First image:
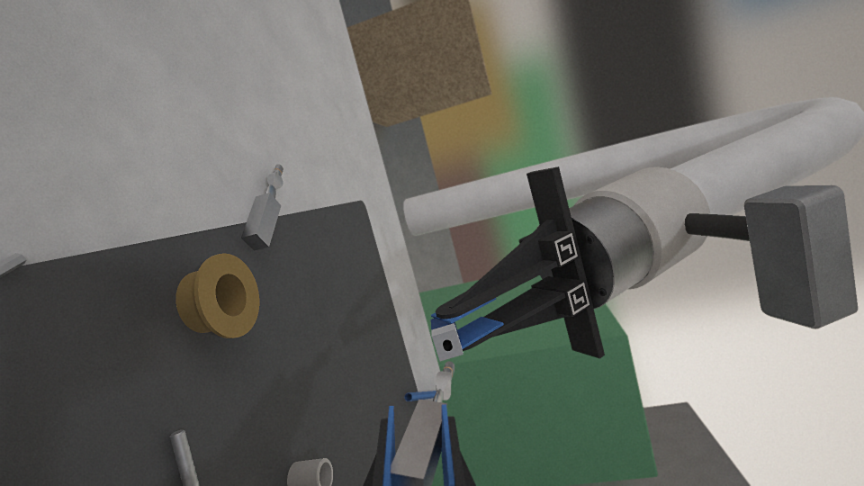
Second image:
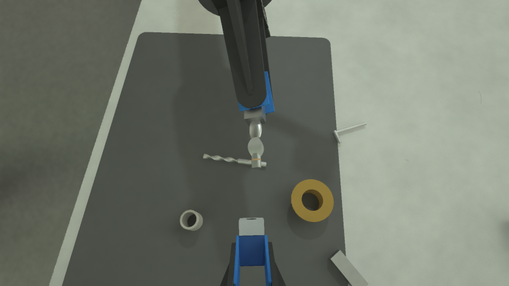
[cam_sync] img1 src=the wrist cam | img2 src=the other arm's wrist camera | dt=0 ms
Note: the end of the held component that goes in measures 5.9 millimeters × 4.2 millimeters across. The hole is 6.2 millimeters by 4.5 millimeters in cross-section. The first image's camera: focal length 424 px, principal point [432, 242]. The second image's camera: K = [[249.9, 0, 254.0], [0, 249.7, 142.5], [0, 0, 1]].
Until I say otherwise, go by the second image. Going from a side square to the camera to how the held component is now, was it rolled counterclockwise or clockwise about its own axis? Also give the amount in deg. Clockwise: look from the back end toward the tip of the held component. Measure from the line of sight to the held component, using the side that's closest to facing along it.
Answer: Can't tell exactly from this view: probably between 52° clockwise and 5° clockwise. I'd look again from closer, or from another side.

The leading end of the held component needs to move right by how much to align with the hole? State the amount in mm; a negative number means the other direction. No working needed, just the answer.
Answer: -3.5

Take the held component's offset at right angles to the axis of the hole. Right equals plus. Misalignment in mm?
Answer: 3.5 mm

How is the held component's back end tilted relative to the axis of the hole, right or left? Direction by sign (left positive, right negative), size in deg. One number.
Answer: 0

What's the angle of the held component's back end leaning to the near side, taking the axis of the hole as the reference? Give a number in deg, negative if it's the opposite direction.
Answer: -15

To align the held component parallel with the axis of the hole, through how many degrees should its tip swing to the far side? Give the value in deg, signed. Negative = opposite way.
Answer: 15

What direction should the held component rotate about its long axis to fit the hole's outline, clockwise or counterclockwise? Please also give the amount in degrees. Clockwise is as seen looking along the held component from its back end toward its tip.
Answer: Counterclockwise, 18°

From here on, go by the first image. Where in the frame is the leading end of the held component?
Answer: [449, 367]

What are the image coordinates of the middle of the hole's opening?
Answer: [447, 345]

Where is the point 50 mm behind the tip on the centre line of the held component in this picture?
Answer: [420, 450]

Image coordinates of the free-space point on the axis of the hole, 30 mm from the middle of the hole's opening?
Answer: [451, 375]

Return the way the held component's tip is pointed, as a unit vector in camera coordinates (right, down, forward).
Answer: [0.22, -0.25, 0.94]

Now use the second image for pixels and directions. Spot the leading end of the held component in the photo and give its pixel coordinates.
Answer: [256, 168]

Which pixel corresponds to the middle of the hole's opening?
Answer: [251, 219]

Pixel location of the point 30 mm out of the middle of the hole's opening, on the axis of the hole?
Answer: [250, 167]

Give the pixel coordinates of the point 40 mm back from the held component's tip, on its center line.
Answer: [255, 112]

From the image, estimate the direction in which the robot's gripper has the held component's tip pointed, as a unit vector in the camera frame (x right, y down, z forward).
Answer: [0.02, 0.90, -0.43]

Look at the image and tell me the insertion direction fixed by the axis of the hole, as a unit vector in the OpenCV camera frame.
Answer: [0.02, 0.98, -0.19]

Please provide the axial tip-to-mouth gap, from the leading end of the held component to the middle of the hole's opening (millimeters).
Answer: 29.4 mm

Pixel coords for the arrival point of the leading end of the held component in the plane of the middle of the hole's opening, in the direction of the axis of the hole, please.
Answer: [257, 218]

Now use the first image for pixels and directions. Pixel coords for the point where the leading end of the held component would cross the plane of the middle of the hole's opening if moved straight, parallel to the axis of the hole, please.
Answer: [446, 338]

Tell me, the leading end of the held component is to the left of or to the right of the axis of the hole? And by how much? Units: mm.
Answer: Left, 0.3 mm

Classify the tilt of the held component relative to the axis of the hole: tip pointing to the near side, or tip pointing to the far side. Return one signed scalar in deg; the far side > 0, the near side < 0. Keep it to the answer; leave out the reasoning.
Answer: -2

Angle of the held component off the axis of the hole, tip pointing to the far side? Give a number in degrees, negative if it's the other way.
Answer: -2
